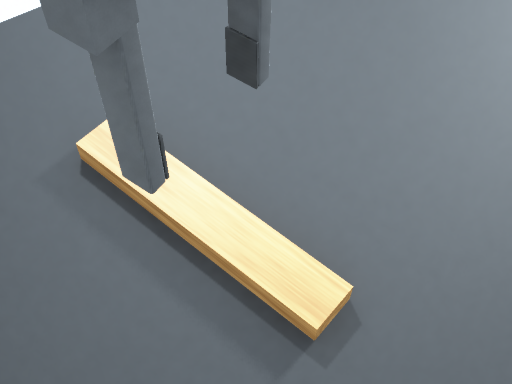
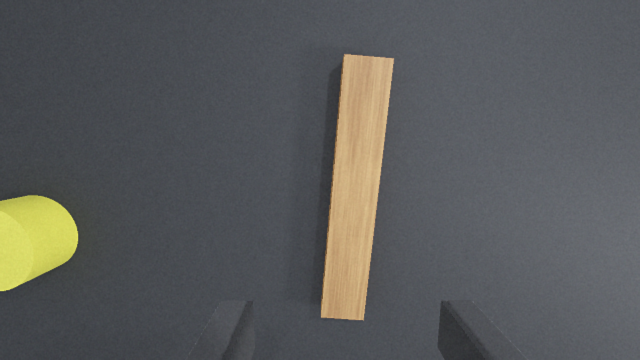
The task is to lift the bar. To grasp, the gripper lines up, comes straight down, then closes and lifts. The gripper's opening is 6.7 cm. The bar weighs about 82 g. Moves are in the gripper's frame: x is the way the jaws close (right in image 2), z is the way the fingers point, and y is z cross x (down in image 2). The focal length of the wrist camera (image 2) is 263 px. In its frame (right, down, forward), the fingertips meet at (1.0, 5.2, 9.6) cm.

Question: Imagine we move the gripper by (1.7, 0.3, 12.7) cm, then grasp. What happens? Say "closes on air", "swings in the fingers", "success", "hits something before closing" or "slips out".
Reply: success
